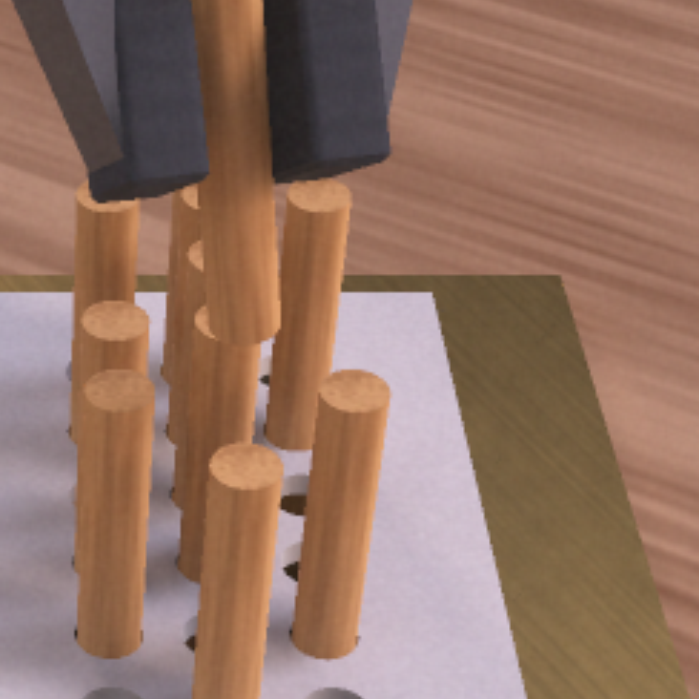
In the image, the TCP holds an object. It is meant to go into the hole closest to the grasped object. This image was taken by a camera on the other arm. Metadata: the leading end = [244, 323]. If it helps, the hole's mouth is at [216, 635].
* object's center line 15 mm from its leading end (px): [233, 162]
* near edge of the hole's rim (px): [214, 659]
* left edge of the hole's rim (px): [182, 632]
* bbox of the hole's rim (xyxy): [182, 611, 251, 659]
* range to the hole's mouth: 20.7 cm
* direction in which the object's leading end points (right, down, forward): [0.13, 0.73, 0.67]
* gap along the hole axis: 33.5 mm
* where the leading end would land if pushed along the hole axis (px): [217, 635]
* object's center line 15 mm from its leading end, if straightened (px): [258, 157]

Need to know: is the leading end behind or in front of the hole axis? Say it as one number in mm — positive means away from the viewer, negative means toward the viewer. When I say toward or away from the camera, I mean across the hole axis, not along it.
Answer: 0.0

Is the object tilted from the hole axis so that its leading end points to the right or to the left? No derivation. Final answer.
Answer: right

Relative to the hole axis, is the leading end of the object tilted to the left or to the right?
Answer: right

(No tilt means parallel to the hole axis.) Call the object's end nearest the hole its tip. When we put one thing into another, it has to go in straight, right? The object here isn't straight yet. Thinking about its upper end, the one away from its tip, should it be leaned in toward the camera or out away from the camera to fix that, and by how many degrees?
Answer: Out away from the camera, 3 degrees.

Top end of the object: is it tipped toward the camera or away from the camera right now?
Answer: toward
